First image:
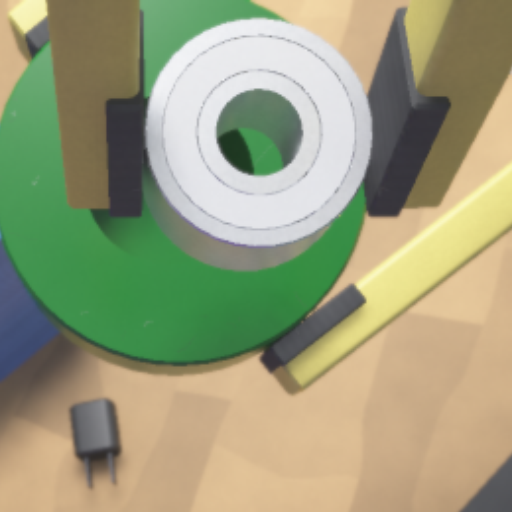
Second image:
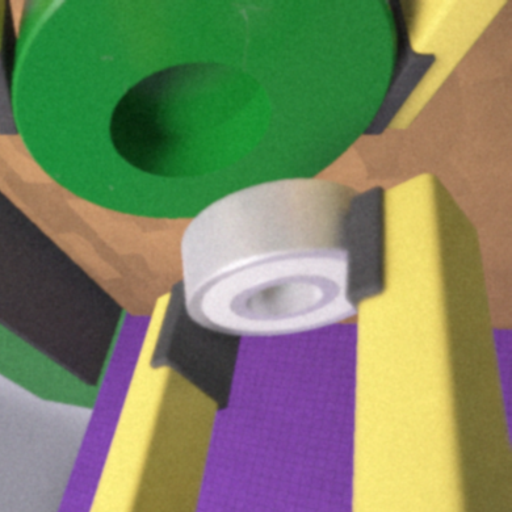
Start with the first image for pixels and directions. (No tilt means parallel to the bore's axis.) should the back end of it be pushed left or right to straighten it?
left

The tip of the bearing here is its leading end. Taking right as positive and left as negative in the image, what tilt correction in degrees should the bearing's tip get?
2°

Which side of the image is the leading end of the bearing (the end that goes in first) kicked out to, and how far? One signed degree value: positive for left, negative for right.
2°

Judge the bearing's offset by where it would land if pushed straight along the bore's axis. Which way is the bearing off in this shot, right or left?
It's off to the right.

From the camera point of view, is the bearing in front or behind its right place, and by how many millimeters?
In front, 6 mm
